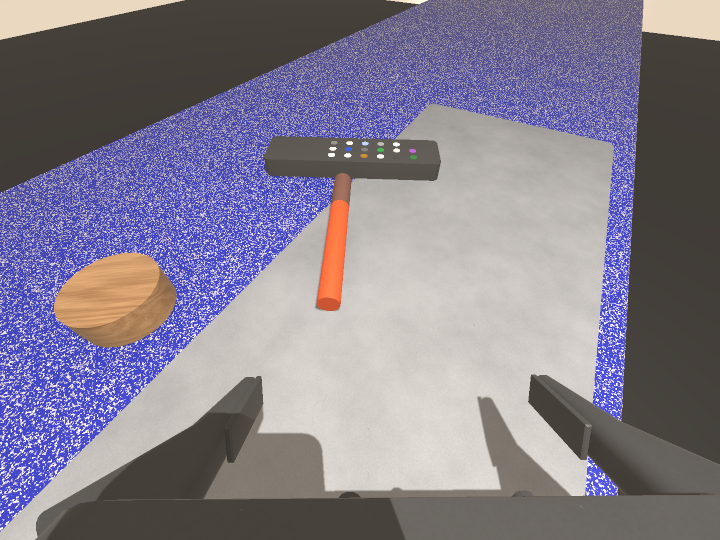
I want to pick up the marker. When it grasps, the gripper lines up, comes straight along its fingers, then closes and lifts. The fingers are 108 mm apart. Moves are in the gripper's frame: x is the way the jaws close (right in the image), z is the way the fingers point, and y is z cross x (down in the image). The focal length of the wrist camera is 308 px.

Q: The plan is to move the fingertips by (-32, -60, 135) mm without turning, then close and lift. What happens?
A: It's held firmly, and lifts cleanly.

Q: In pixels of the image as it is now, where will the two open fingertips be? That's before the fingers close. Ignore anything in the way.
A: (269, 226) and (404, 226)

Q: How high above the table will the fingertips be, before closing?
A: 11 mm
